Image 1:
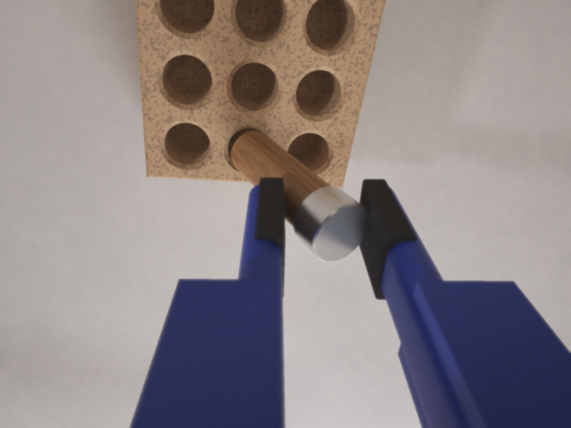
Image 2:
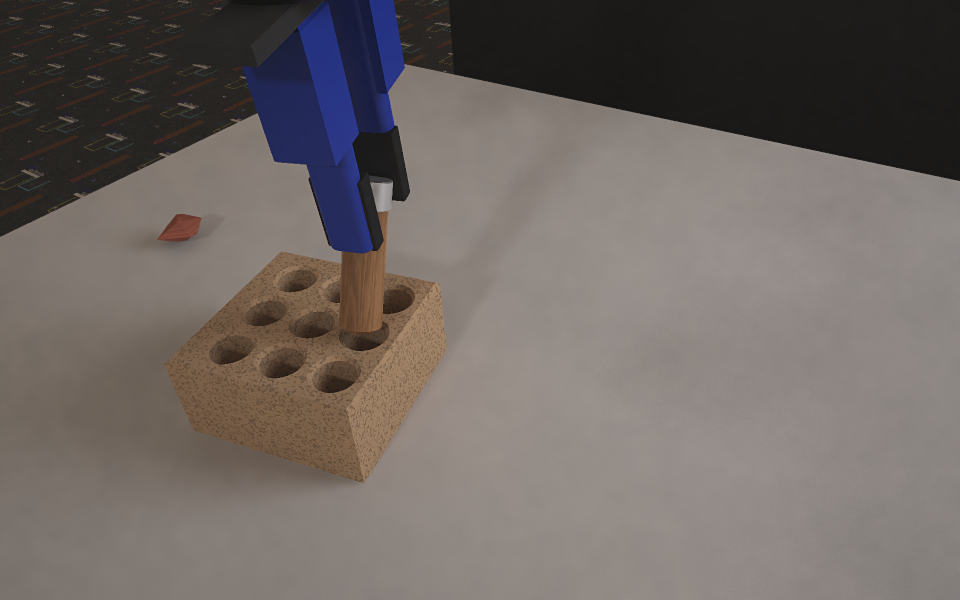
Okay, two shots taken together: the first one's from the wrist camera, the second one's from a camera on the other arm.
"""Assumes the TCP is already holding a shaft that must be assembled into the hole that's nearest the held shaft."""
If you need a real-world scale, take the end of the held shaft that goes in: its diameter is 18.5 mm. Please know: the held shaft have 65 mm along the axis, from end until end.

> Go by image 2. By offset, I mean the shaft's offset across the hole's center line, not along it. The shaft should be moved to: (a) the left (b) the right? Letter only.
b
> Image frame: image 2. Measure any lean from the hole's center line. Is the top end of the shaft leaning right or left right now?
Right
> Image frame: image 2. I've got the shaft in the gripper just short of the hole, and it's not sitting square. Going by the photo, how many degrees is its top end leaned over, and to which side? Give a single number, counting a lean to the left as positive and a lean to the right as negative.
-13°
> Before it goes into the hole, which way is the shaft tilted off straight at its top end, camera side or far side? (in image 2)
Far side
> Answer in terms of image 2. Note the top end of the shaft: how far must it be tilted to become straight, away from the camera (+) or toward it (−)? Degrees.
-18°
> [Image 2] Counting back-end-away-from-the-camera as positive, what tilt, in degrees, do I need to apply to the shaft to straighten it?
-18 degrees
